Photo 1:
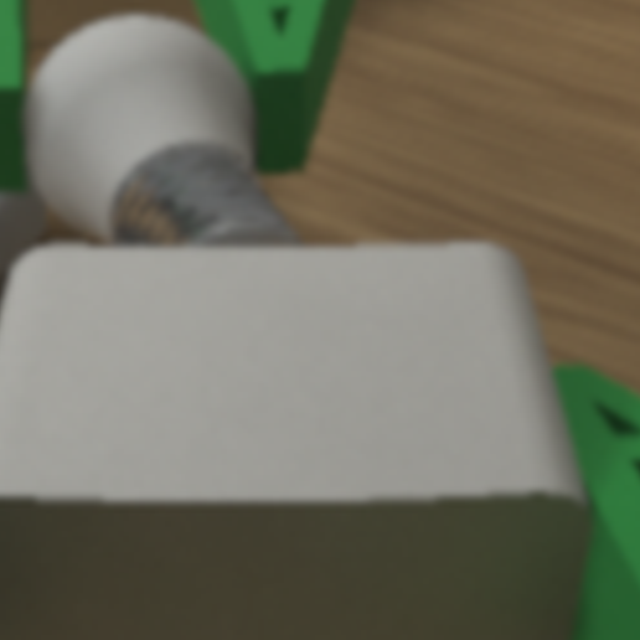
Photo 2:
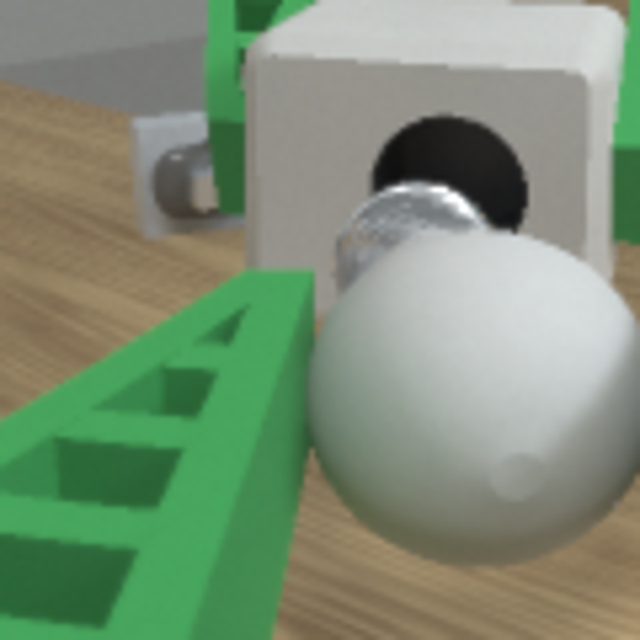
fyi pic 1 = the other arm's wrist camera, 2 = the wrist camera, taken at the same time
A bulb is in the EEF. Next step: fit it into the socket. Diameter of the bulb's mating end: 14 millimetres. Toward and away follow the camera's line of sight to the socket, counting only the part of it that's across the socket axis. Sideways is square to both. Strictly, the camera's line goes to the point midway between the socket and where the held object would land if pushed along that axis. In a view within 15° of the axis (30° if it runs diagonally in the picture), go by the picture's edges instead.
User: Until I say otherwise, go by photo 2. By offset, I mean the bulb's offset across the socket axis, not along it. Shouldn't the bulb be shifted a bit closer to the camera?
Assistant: Yes
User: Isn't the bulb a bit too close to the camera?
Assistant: No
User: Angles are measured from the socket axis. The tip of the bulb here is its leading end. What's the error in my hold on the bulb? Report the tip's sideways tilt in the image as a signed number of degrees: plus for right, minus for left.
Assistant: -17.6°
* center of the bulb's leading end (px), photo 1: (237, 296)
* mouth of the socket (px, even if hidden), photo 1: (228, 388)
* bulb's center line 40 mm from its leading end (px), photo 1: (109, 81)
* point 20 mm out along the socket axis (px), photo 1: (232, 235)
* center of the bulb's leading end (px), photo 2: (413, 257)
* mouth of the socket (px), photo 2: (448, 191)
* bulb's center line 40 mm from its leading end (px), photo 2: (517, 476)
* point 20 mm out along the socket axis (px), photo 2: (403, 261)
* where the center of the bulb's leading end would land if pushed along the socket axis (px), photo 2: (443, 210)
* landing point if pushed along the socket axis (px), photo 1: (235, 406)
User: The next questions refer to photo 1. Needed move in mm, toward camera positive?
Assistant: 1.8 mm
